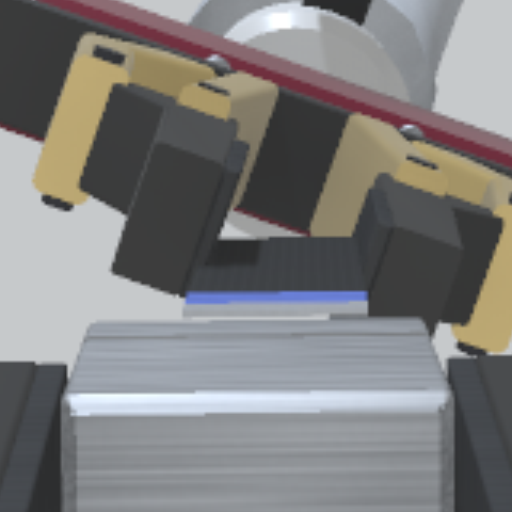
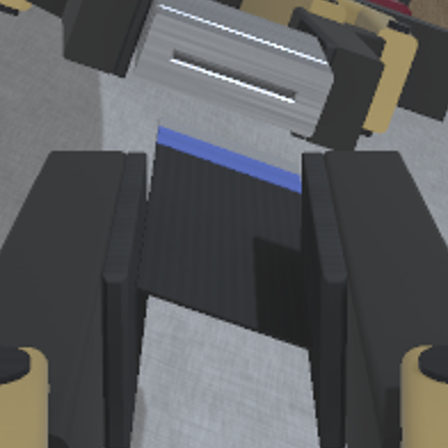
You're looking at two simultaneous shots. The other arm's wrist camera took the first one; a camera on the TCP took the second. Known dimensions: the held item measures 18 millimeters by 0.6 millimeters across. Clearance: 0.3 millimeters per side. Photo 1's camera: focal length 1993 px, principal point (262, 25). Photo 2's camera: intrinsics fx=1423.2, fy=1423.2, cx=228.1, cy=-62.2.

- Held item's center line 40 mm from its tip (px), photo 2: (230, 279)
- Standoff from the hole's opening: 30.0 mm
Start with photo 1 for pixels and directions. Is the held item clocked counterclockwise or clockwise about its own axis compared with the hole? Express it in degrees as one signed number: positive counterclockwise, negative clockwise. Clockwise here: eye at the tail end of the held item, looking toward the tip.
0
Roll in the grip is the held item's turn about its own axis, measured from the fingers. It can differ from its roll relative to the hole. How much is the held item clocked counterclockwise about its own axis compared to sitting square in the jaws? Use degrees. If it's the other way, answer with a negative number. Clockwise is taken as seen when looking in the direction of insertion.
-20
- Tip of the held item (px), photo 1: (275, 313)
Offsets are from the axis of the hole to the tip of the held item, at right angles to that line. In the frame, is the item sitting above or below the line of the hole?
Below
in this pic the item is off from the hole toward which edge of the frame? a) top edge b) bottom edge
b
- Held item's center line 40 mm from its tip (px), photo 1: (280, 250)
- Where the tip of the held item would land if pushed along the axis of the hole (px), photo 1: (279, 392)
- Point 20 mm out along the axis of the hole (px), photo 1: (256, 326)
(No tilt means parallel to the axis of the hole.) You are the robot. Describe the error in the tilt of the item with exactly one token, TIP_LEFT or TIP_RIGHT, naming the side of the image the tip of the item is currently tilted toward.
TIP_LEFT
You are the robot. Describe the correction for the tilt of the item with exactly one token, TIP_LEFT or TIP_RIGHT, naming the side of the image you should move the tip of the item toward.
TIP_RIGHT
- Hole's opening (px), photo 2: (234, 76)
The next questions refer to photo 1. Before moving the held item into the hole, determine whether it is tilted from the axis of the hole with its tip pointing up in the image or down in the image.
Up
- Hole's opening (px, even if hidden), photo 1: (257, 381)
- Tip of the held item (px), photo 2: (228, 142)
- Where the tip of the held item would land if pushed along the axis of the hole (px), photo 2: (220, 78)
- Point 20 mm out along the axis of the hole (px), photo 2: (241, 116)
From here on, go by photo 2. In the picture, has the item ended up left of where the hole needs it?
Yes
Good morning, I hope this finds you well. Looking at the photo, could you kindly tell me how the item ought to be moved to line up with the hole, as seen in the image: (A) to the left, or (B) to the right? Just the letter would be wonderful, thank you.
B
